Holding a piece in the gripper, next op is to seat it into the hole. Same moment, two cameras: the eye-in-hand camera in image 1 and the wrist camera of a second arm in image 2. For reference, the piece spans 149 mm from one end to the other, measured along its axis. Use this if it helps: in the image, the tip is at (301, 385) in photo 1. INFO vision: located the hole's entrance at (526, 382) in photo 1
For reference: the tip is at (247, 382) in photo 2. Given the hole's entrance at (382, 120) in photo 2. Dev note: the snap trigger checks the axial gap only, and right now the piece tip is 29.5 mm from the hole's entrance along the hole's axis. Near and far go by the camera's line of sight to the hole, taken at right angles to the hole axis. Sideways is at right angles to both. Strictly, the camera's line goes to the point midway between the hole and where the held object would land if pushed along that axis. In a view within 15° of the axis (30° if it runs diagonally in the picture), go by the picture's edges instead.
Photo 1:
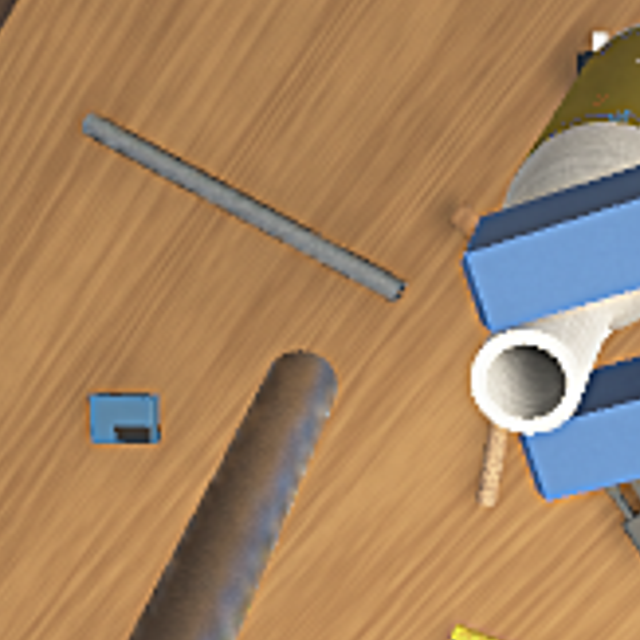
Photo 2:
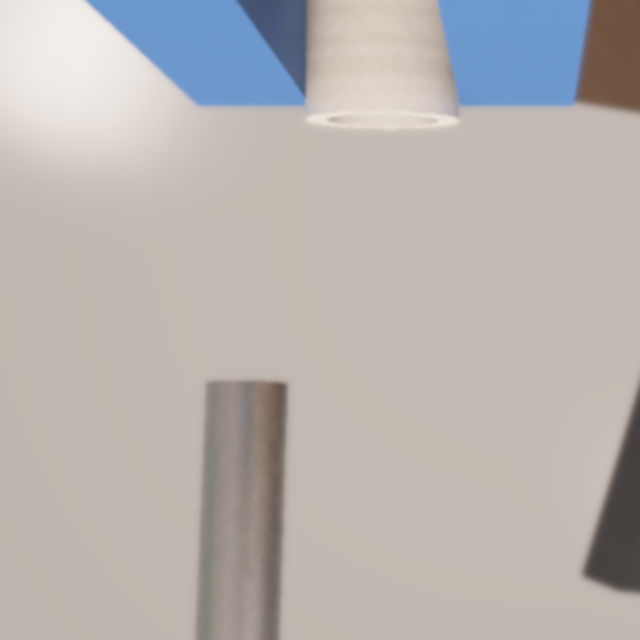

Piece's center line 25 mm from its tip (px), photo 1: (265, 462)
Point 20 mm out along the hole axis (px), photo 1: (498, 442)
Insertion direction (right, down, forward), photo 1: [0.35, -0.55, 0.76]
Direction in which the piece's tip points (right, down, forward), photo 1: [0.23, -0.52, 0.82]
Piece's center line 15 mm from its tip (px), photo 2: (242, 509)
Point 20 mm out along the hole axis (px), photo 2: (382, 307)
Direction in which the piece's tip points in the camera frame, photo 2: [0.00, -0.98, 0.17]
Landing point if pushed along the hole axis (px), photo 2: (248, 138)
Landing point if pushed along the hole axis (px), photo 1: (361, 303)
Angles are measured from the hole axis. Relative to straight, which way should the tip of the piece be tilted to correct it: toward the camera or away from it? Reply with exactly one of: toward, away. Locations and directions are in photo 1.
toward
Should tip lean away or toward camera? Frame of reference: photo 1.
toward
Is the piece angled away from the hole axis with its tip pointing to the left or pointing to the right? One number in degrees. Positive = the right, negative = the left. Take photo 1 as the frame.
-5
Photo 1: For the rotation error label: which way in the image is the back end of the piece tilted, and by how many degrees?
Right, 5°
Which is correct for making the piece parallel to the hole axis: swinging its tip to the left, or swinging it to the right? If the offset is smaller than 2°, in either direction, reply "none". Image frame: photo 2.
none
